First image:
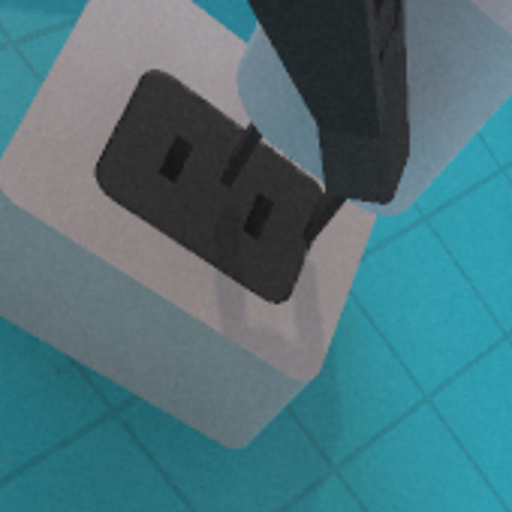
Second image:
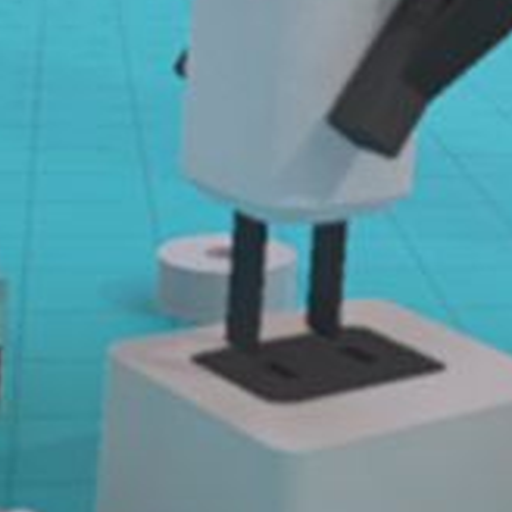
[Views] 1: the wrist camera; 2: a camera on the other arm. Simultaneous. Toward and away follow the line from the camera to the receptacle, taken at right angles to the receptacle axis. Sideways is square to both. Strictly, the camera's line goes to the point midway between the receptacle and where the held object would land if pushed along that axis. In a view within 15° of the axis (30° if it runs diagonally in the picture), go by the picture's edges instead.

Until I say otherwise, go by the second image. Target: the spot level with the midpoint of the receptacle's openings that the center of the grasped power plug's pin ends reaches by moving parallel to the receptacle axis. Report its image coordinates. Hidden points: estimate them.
[280, 371]
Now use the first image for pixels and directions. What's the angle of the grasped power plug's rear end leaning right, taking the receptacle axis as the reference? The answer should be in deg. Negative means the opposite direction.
0
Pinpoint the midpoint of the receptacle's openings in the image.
[218, 188]
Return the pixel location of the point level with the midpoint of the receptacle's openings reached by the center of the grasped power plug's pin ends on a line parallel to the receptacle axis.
[260, 215]
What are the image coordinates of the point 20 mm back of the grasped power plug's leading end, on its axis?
[341, 99]
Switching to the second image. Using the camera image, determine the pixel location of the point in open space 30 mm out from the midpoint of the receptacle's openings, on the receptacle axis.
[336, 139]
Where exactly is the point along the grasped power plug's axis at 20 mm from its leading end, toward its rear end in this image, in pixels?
[293, 190]
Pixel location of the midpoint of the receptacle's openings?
[319, 362]
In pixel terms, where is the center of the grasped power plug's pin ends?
[282, 341]
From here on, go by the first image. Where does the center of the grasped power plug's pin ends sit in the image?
[272, 198]
